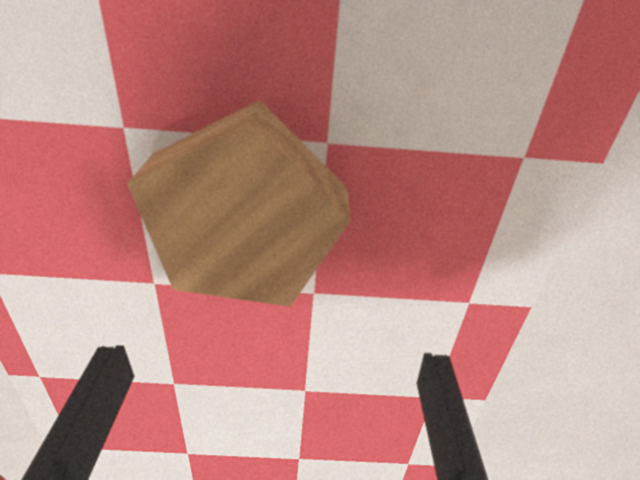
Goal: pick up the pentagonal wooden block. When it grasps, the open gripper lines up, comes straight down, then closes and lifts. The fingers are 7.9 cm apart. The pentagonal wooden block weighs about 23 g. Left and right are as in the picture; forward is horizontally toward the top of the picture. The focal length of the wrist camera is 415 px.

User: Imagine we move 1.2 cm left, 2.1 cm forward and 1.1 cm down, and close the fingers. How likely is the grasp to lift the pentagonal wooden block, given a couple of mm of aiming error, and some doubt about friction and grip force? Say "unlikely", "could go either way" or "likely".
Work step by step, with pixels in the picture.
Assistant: Open fingertips: (80, 273) and (377, 281)
Their height above the table: 2.4 cm
Way in: clear.
Between the pads: nothing. They close 0.5 cm short of it.
Answer: unlikely
